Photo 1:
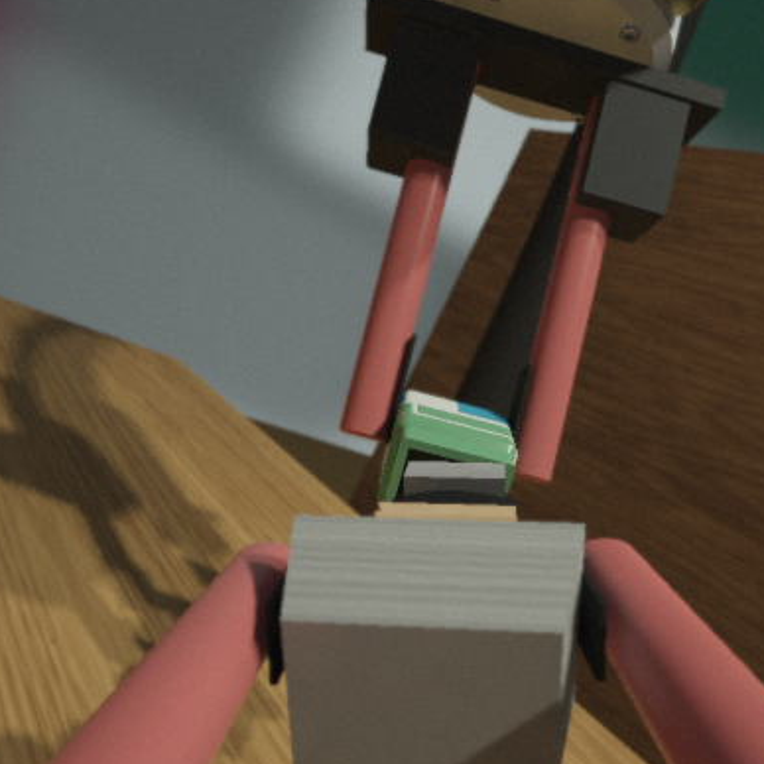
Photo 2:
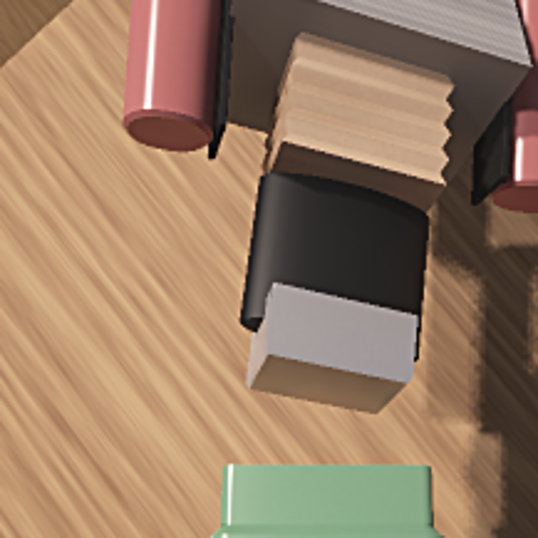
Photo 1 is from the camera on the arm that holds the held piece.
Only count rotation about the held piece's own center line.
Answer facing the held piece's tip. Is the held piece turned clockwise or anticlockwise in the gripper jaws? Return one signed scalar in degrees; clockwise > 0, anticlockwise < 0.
0
